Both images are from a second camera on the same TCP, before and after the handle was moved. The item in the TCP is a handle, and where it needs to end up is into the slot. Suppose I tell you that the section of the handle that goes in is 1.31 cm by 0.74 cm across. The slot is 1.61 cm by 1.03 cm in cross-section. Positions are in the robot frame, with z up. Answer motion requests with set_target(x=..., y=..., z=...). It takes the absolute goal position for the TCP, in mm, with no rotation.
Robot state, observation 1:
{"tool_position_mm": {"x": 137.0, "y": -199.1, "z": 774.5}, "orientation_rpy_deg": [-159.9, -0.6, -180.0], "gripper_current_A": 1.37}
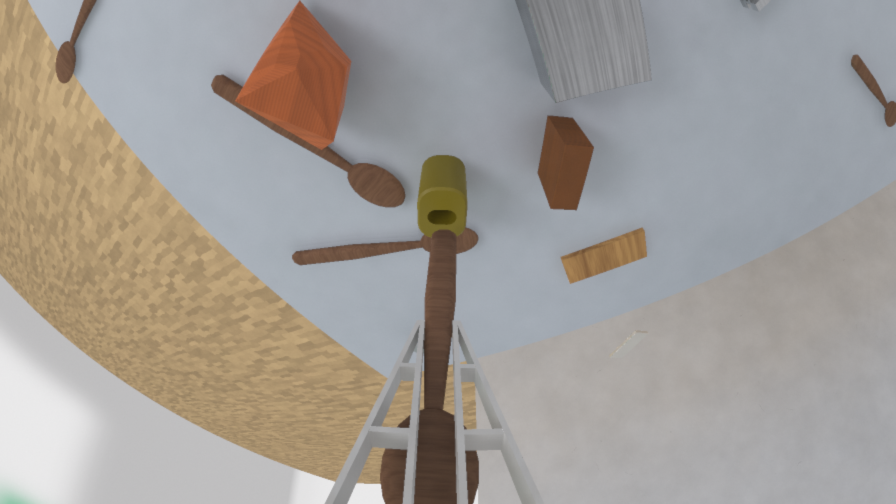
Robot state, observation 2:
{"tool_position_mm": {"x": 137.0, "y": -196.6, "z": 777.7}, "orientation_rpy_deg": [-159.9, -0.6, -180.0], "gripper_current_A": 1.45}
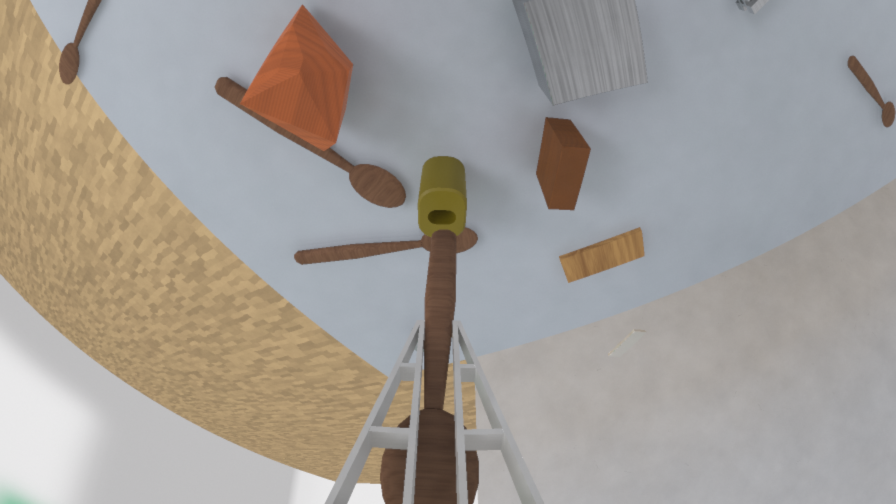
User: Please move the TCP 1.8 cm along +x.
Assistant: set_target(x=155.0, y=-196.6, z=777.7)
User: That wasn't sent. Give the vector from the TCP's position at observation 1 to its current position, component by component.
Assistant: {"x": 0.0, "y": 2.5, "z": 3.2}
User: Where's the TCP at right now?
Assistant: {"x": 137.0, "y": -196.6, "z": 777.7}
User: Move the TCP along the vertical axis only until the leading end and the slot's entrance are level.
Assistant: set_target(x=137.0, y=-196.6, z=765.3)
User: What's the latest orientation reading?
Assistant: [-159.9, -0.6, -180.0]
